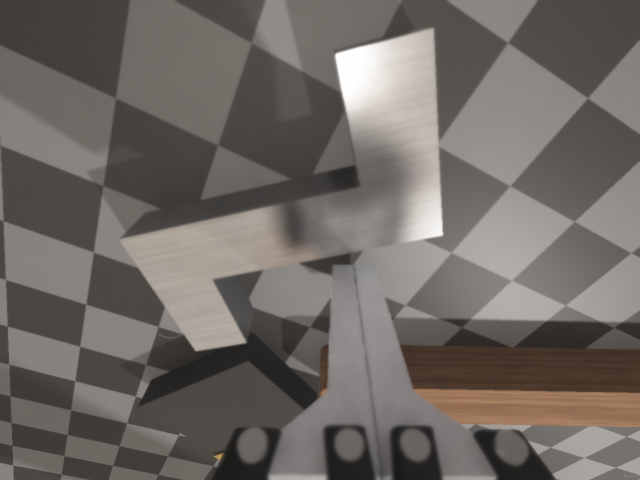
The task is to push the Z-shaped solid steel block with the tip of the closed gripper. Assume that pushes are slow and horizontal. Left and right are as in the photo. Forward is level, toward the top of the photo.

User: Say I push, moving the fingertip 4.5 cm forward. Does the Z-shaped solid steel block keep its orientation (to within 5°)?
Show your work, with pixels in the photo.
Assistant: The push goes from (351, 287) to (363, 137).
In the photo, it goes mostly up.
The center of mass is at (282, 223).
The push's line passes right of the center of mass.
Pushing up, right of the center of mass, turns it counterclockwise.
Answer: No

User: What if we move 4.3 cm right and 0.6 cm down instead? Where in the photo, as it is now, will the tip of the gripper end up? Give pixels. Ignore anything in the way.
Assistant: (484, 275)
